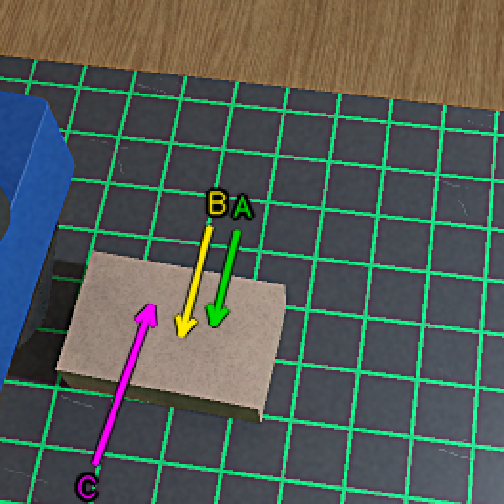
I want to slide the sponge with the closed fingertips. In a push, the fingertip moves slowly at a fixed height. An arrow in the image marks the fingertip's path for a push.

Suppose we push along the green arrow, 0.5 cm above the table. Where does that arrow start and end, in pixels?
From (236, 232) to (214, 323)

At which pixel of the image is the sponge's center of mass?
(176, 336)

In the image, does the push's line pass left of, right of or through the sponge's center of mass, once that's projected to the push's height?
Right of it

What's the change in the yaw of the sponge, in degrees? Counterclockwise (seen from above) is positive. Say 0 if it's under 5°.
-9
